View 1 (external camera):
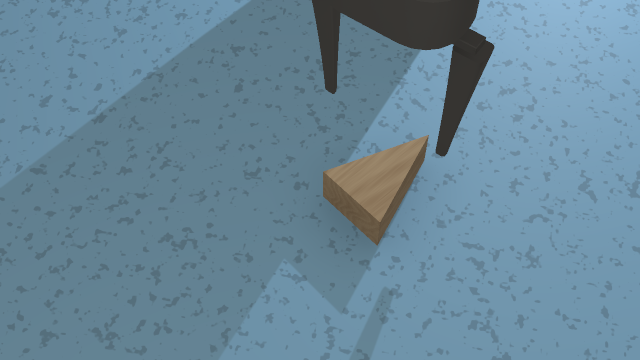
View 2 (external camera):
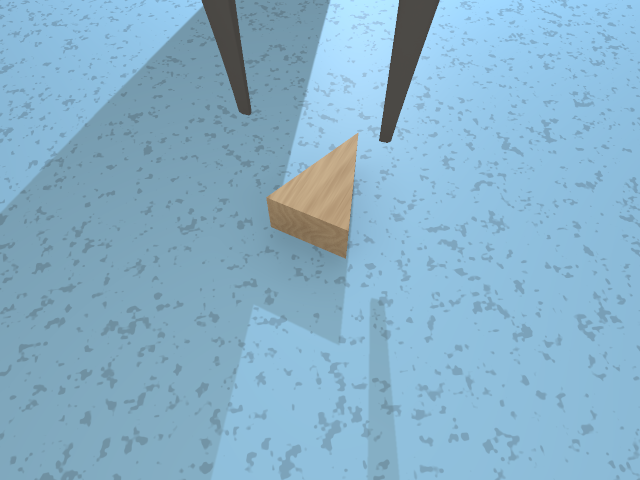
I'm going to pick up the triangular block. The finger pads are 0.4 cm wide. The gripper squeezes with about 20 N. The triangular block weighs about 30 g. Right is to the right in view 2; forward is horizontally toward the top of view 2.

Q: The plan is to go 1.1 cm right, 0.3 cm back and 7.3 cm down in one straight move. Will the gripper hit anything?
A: Yes.
